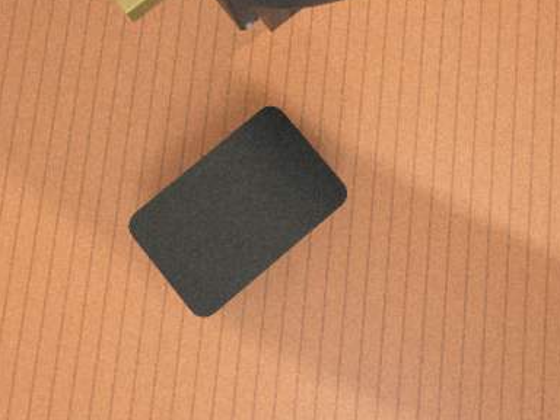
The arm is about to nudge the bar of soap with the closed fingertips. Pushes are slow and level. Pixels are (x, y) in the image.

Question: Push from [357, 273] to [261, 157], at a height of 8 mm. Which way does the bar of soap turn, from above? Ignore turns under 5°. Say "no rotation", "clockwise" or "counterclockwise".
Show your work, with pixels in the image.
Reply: In the image, it goes mostly up.
The center of mass is at [240, 208].
The push's line passes right of the center of mass.
Pushing up, right of the center of mass, turns it counterclockwise.
Answer: counterclockwise
